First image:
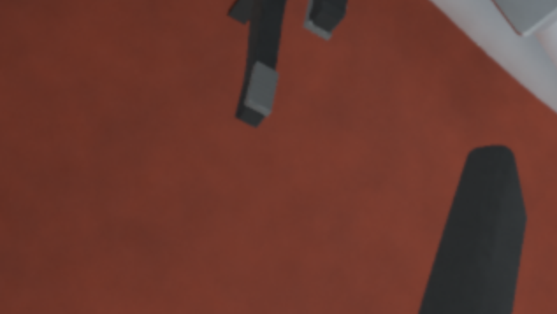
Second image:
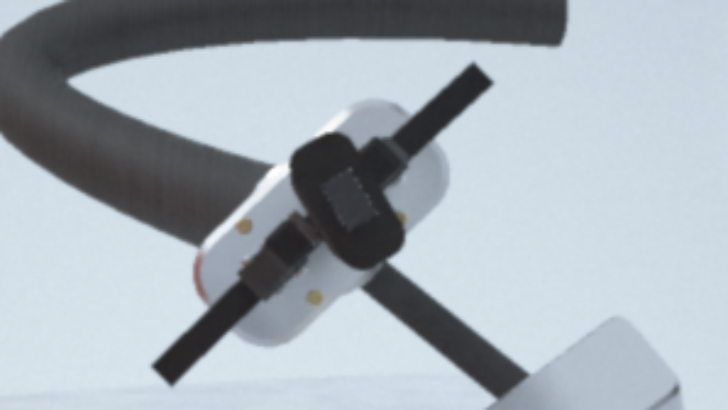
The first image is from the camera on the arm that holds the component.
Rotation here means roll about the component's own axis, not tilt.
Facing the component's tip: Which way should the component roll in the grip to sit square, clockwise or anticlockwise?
Anticlockwise
